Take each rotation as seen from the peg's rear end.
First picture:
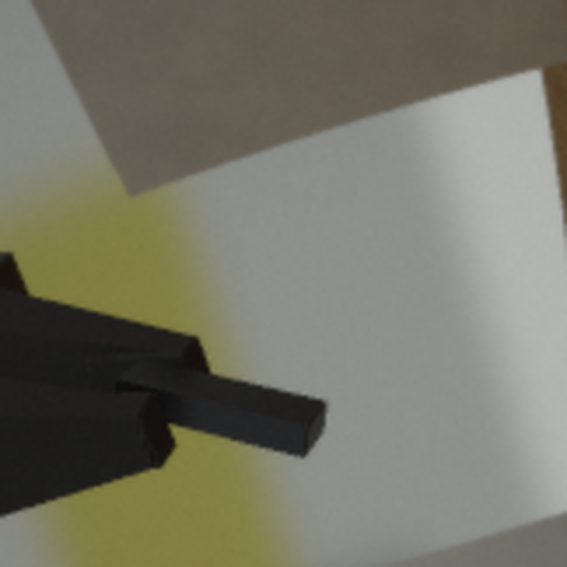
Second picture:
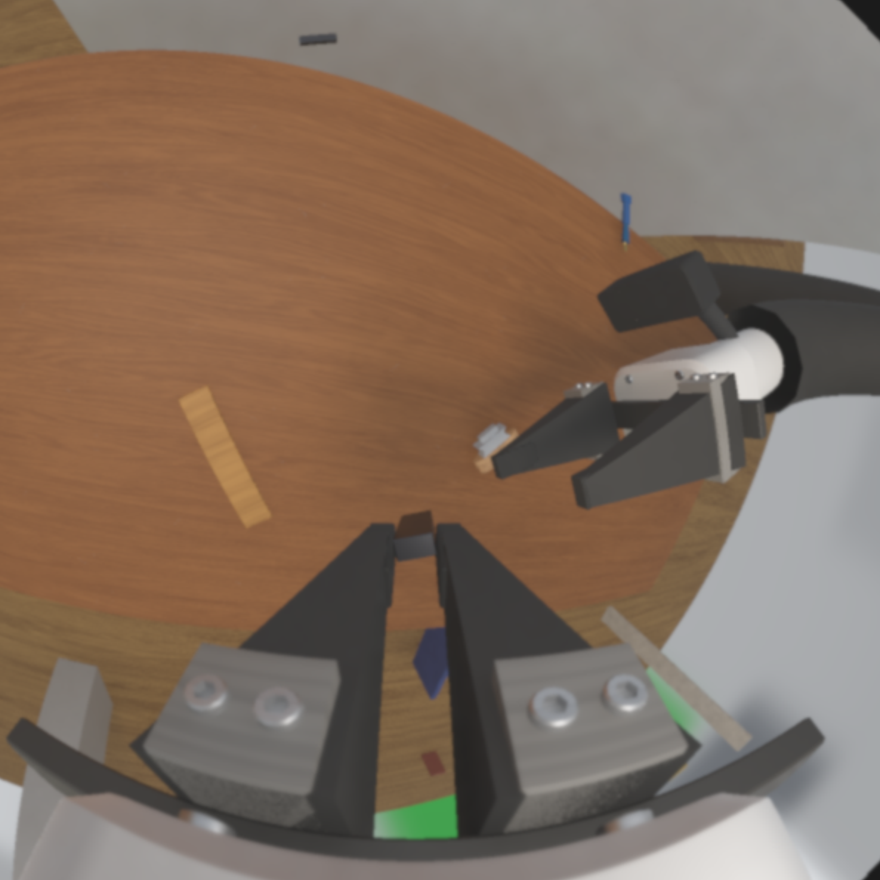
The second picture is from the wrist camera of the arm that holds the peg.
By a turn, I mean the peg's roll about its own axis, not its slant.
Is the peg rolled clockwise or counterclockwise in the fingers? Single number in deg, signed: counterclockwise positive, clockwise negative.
12
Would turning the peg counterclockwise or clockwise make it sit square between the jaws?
Clockwise
